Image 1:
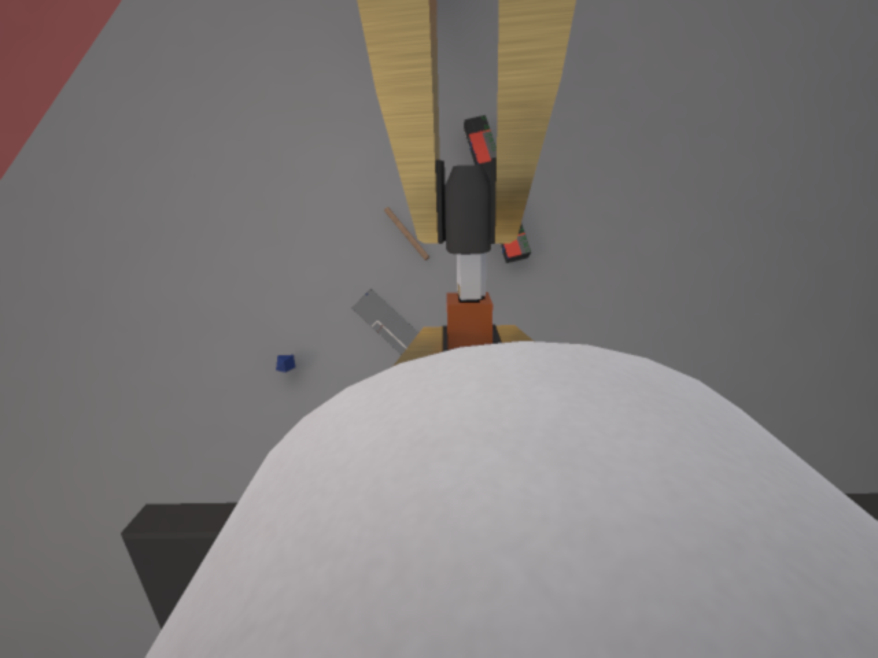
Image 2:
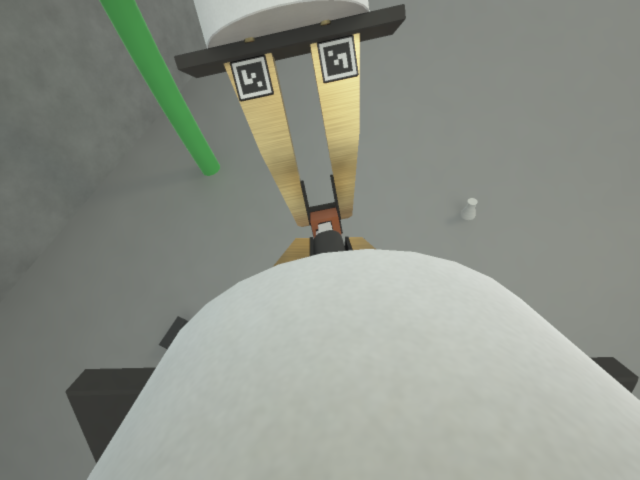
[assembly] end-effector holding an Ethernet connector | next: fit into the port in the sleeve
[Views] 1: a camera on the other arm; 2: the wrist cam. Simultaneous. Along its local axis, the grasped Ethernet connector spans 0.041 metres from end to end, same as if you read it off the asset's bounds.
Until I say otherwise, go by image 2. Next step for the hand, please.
Turn the Ethernet connector 4.3 degrees clockwise, as seen from its rear end. Then slide it straight in.
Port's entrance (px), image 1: [468, 298]
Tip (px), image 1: [468, 295]
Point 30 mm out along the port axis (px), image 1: [468, 206]
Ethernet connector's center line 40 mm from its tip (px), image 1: [467, 169]
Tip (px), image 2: [326, 233]
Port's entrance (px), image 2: [326, 232]
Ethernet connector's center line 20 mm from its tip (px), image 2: [329, 248]
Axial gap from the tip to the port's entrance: 1.0 mm
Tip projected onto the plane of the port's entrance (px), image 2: [326, 232]
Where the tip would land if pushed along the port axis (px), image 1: [468, 297]
